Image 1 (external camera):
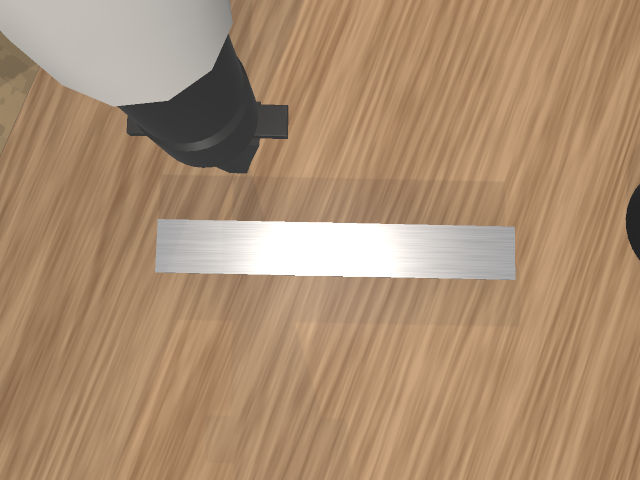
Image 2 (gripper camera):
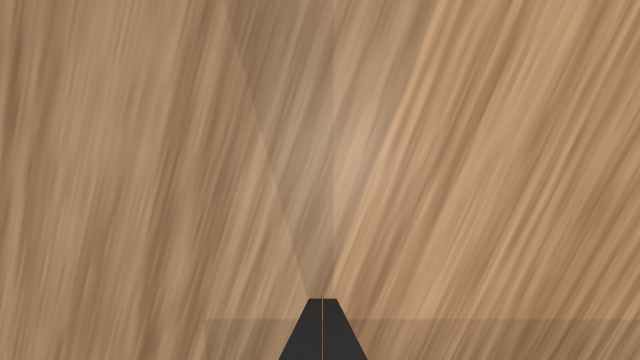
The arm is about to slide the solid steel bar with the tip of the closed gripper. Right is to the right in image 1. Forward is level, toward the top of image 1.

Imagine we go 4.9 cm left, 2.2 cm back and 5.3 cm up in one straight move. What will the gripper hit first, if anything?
Nothing
